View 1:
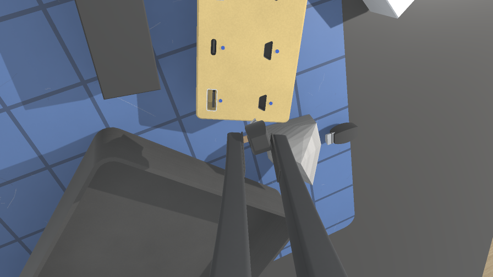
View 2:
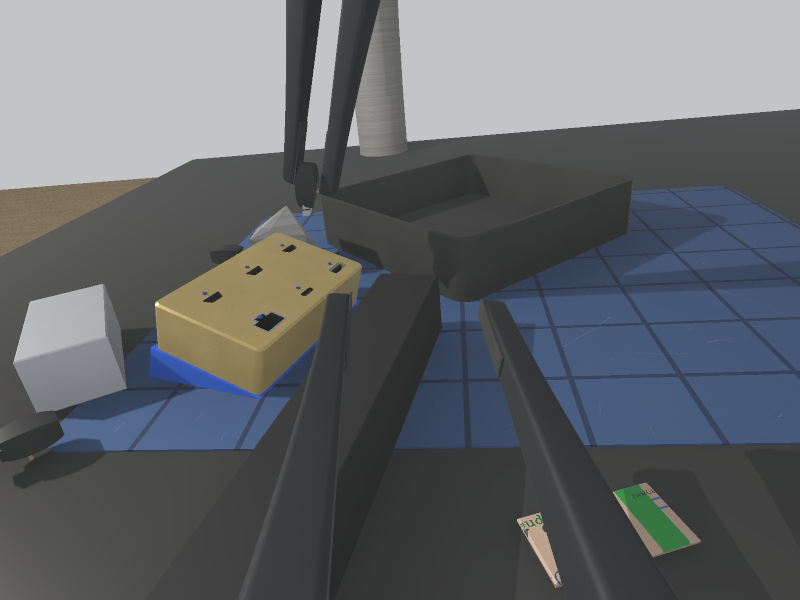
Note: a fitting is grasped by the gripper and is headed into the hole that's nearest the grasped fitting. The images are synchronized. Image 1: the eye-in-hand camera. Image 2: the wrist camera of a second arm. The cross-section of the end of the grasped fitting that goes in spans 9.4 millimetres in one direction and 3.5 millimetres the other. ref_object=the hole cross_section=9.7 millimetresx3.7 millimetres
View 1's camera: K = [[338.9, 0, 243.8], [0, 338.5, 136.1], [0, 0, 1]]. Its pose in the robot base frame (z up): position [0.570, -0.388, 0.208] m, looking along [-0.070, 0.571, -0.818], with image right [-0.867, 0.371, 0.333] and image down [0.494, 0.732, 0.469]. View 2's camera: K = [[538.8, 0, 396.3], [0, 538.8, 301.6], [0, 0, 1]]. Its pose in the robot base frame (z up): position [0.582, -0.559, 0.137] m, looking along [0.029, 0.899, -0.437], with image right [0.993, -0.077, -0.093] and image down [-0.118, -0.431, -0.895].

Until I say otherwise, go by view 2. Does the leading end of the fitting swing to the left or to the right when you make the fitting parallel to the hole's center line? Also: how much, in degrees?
Left, 5.6°
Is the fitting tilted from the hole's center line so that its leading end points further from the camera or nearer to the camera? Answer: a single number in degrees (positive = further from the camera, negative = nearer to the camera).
6.7
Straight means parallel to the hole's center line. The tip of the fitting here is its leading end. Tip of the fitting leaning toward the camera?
No
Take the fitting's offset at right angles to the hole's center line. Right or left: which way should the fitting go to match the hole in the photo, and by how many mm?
Left, 7.3 mm
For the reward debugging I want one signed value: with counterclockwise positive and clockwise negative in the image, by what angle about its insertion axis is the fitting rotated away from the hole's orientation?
21.0°
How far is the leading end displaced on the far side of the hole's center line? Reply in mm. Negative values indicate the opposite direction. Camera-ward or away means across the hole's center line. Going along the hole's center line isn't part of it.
1.6
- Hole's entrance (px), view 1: (262, 102)
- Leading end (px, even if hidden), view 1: (254, 126)
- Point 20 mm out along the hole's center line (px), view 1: (265, 117)
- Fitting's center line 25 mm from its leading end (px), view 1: (260, 144)
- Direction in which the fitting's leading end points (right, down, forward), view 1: [-0.08, -0.34, 0.94]
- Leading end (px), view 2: (307, 212)
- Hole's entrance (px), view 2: (290, 248)
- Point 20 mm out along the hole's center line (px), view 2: (293, 214)
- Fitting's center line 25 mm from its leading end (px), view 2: (307, 166)
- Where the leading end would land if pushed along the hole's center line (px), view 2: (304, 248)
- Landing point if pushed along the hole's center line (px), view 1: (252, 110)
